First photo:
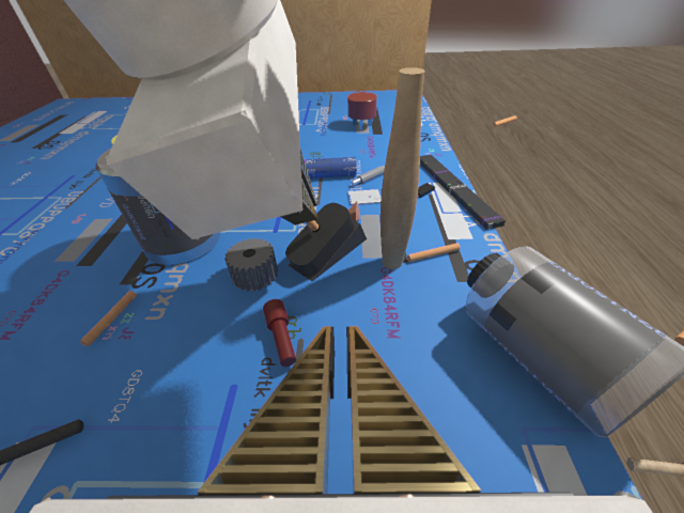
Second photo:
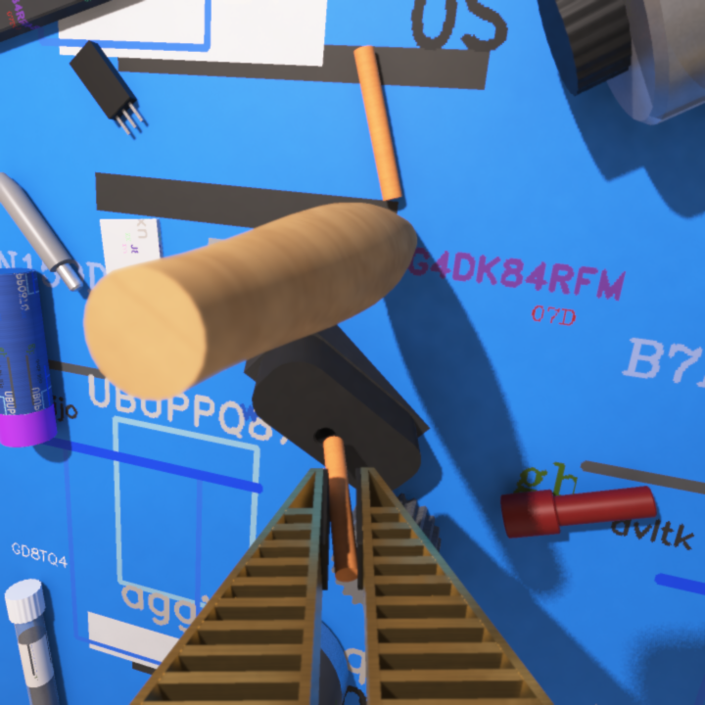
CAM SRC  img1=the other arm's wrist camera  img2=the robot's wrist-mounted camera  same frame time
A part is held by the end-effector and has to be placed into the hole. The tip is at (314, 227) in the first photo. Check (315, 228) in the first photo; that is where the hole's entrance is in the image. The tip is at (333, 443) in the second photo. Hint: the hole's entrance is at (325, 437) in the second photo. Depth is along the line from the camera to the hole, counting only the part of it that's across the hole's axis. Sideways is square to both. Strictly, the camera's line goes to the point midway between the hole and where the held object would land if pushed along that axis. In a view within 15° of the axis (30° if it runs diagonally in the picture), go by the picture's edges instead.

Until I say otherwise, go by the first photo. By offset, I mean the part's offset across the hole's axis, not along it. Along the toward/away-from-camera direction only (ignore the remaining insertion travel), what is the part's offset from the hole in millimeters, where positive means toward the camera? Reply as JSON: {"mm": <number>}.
{"mm": 2.9}
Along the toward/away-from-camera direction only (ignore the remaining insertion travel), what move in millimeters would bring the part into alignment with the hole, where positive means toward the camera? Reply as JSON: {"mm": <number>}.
{"mm": -2.9}
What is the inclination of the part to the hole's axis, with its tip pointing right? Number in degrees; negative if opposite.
8
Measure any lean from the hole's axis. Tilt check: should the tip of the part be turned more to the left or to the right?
left
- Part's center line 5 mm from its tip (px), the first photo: (312, 224)
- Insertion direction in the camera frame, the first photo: [0.26, 0.51, 0.82]
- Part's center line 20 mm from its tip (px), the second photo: (338, 494)
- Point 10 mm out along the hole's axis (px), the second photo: (324, 458)
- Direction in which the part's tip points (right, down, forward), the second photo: [-0.09, -0.59, 0.80]
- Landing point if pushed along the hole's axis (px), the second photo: (333, 434)
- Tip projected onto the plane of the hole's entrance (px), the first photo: (316, 230)
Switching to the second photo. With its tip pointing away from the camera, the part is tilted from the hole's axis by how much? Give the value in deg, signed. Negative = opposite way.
-6
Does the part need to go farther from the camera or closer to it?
Farther from the camera, by 1.4 mm.
